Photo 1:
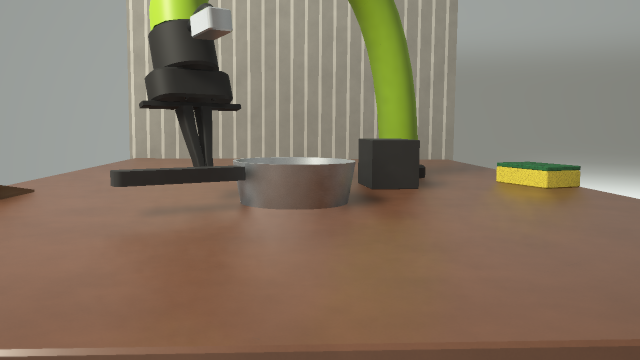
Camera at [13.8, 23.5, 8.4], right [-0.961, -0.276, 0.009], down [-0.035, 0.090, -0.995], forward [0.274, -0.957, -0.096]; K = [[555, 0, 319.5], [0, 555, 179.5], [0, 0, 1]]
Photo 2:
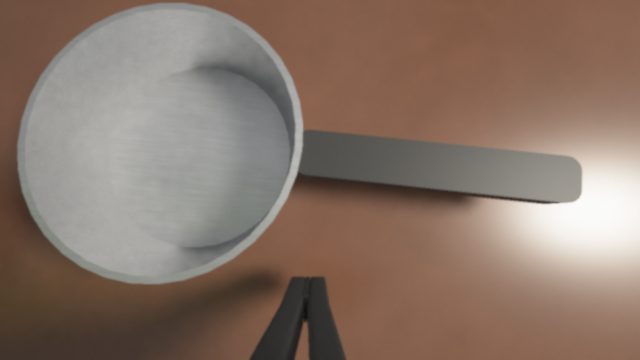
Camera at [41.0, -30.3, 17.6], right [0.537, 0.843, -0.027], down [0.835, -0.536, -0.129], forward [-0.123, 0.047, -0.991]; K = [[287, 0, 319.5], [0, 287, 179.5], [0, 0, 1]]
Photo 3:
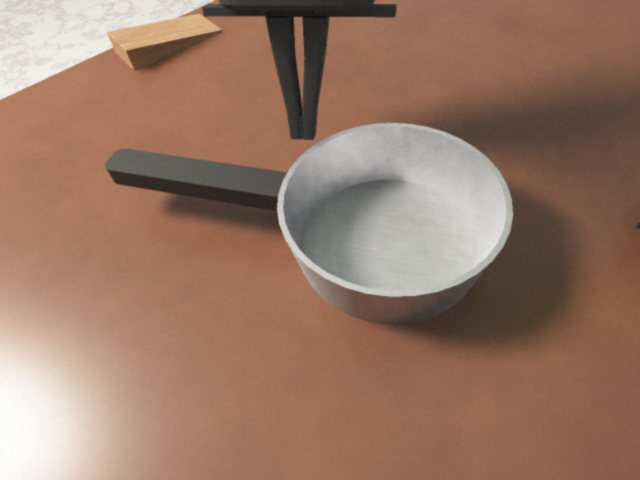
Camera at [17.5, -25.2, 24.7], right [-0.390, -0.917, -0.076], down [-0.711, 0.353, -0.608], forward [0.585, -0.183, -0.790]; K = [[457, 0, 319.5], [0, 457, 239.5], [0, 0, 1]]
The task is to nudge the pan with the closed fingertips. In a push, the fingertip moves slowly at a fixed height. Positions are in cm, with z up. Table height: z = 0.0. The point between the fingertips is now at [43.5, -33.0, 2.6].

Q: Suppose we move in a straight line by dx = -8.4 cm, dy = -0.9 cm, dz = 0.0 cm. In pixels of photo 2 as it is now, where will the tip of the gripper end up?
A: [211, 158]

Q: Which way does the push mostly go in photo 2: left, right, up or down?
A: up

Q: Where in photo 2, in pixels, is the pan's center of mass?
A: [206, 150]

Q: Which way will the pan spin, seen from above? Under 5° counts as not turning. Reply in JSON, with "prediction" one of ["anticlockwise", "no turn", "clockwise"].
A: {"prediction": "no turn"}

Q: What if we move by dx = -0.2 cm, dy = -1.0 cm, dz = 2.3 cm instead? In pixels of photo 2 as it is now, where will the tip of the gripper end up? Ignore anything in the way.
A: [282, 309]

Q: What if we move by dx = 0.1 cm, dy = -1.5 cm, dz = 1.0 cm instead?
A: [280, 312]
